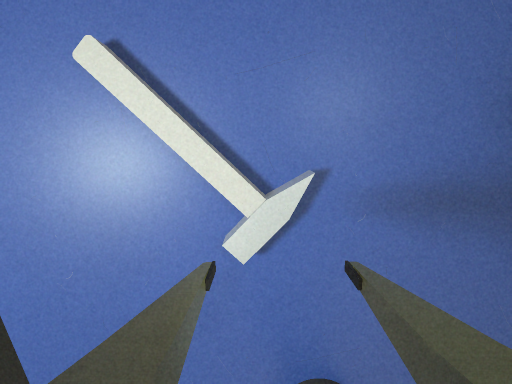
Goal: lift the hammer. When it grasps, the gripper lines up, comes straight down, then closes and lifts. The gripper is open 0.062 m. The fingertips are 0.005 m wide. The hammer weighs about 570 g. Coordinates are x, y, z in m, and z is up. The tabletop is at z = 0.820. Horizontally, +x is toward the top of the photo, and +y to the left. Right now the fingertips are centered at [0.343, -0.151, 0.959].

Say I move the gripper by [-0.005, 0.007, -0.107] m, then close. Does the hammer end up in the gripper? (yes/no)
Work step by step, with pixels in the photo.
Open fingertips: [227, 216] and [296, 215]
Their height above the table: 0.032 m
Way in: clear.
Between the pads: nothing. They close 0.004 m short of it.
Answer: no

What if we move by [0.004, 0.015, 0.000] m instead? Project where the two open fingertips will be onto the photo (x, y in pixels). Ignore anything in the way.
[185, 259] and [314, 258]

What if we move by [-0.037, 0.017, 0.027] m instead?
[166, 381] and [319, 381]

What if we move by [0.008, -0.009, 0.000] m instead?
[234, 250] and [364, 250]

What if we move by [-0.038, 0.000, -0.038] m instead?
[226, 292] and [321, 292]

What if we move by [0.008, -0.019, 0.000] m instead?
[254, 249] and [384, 249]

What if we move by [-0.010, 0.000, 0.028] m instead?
[204, 323] and [366, 323]

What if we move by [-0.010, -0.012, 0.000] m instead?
[241, 284] and [368, 284]

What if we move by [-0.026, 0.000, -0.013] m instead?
[221, 299] and [333, 298]
